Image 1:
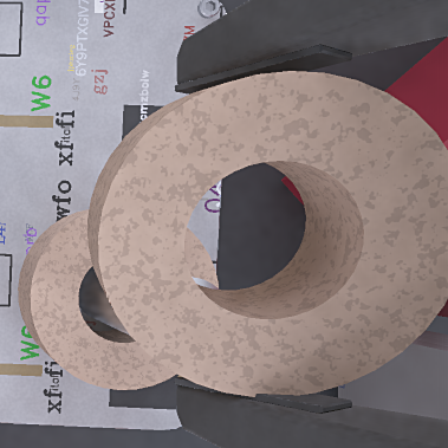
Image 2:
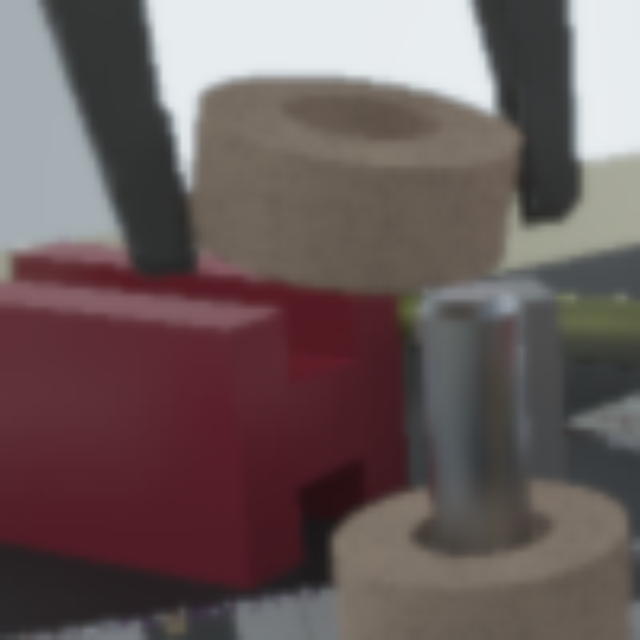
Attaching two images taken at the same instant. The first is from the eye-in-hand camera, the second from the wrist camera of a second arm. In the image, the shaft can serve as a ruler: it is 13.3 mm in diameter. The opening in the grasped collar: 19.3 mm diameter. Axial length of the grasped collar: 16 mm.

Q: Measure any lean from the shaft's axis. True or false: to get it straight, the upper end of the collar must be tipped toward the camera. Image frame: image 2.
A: False
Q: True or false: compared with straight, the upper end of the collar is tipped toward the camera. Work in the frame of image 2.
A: True
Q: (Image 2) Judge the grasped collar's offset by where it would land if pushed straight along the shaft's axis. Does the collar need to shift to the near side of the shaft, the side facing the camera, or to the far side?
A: far
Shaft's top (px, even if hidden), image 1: (194, 319)
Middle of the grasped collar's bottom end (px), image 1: (230, 225)
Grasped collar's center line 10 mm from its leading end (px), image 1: (254, 235)
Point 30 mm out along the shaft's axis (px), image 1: (316, 356)
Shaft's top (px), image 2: (469, 293)
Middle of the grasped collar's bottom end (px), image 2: (348, 235)
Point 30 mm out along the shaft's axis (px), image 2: (457, 64)
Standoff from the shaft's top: 9 mm
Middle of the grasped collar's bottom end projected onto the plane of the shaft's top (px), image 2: (353, 304)
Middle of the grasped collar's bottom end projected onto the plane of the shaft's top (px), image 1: (201, 226)
